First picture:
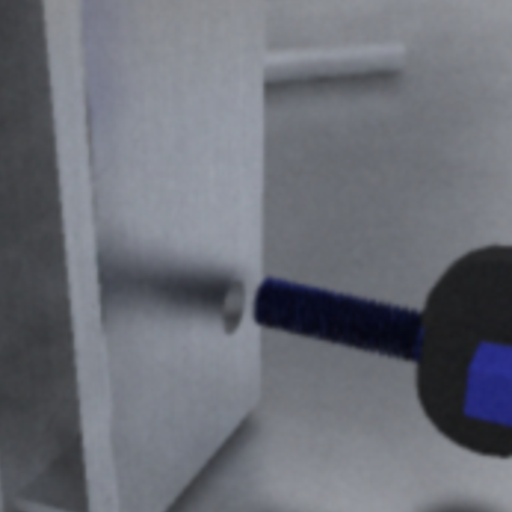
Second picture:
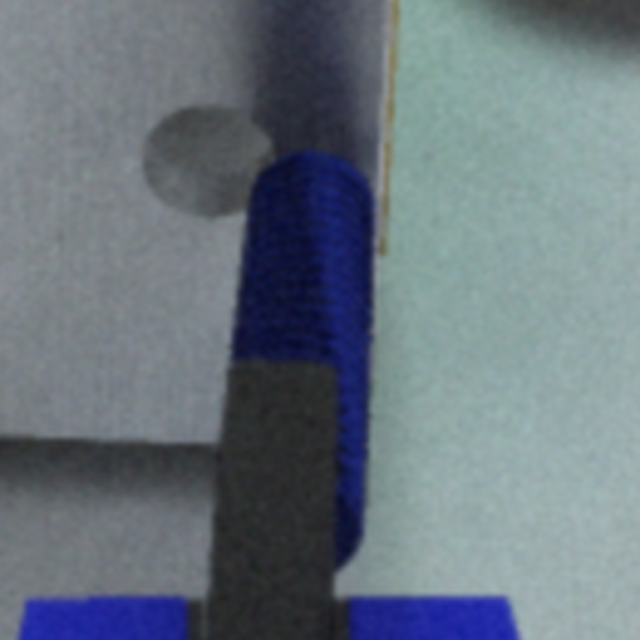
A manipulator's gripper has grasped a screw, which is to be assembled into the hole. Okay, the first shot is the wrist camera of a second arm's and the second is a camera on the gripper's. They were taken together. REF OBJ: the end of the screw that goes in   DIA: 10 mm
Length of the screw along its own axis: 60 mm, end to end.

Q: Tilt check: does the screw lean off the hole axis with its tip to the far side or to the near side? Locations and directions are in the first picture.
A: Far side

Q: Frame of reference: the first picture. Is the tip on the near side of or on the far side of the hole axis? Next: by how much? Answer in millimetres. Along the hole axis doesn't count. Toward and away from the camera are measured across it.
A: Far side, 7.8 mm

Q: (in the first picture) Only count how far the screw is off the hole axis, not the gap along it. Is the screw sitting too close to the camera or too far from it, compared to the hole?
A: Too far

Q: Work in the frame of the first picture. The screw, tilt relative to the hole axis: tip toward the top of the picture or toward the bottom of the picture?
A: Up

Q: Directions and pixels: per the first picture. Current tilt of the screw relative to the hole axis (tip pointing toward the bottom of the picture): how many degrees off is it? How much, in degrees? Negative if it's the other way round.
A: -2.3
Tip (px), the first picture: (263, 300)
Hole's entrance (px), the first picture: (234, 308)
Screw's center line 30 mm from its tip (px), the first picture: (411, 335)
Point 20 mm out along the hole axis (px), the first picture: (335, 327)
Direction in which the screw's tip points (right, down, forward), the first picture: [-0.88, -0.26, 0.40]
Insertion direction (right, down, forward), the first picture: [-0.90, -0.22, 0.37]
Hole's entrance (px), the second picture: (208, 162)
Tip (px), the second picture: (312, 202)
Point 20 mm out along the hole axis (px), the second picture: (198, 334)
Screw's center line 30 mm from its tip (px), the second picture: (290, 492)
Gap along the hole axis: 2.5 mm
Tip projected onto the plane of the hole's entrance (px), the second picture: (312, 182)
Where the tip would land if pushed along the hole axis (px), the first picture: (251, 298)

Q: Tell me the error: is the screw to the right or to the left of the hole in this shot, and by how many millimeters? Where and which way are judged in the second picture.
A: To the right, 8.0 millimeters
